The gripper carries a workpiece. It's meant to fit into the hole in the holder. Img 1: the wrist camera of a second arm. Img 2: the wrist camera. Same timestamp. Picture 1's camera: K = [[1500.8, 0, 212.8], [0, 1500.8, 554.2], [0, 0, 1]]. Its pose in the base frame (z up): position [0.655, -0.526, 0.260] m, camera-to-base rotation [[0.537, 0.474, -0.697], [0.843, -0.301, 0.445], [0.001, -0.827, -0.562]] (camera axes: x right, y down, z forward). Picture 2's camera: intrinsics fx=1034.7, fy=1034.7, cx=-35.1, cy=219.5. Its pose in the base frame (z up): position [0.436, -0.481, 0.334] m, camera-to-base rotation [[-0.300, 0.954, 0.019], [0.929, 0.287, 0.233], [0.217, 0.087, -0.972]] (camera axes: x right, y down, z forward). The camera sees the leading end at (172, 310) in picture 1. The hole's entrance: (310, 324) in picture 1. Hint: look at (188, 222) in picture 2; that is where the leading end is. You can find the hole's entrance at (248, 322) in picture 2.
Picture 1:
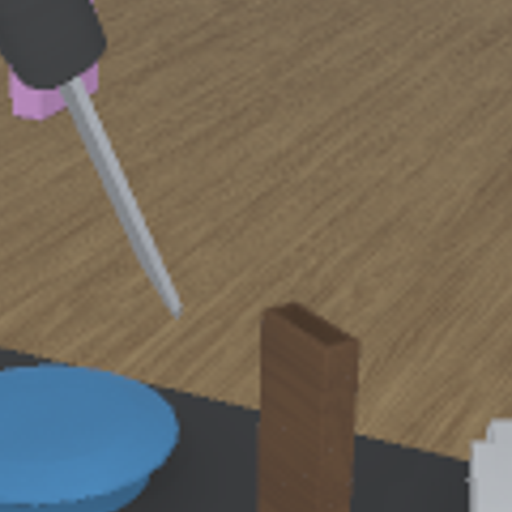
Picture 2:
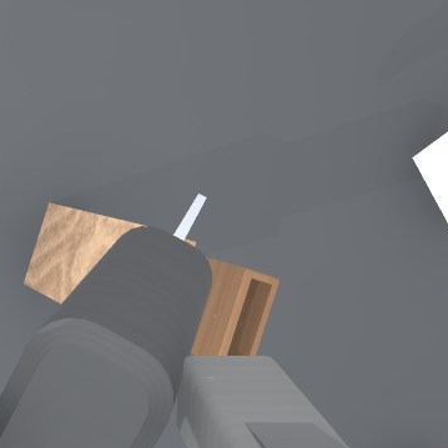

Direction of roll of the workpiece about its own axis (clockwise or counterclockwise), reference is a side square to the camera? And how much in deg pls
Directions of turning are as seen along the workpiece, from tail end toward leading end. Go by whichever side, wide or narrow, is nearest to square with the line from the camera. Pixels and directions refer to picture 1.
8° counterclockwise
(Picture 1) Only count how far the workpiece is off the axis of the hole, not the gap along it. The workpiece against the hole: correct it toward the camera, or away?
toward the camera
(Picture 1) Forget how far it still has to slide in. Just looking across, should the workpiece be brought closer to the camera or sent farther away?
closer
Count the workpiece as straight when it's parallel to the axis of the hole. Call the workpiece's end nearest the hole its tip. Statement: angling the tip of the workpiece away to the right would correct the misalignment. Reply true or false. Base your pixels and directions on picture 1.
false
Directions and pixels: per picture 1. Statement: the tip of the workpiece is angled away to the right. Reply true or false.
true
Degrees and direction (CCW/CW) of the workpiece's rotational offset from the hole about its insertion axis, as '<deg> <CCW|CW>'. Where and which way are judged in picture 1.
8 CW
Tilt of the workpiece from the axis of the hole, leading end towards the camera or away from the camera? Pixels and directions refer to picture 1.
Away
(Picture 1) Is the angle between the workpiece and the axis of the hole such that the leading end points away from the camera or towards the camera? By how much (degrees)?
26° away
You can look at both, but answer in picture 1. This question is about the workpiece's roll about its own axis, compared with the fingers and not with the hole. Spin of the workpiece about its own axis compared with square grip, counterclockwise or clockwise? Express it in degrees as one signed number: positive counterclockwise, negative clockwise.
-26
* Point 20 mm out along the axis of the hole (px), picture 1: (314, 225)
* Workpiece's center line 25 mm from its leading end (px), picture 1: (133, 224)
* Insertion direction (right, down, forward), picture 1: [0.00, 0.83, 0.56]
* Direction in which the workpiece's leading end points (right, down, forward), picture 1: [0.26, 0.48, 0.84]
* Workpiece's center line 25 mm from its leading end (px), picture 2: (175, 244)
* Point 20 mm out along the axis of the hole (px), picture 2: (298, 341)
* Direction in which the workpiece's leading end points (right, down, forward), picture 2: [0.29, -0.16, 0.94]
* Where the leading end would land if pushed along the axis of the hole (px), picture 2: (184, 221)
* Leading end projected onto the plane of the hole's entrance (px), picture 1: (172, 319)
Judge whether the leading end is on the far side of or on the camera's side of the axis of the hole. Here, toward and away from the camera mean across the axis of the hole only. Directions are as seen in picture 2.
Camera's side
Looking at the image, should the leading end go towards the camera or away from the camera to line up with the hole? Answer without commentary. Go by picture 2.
Away
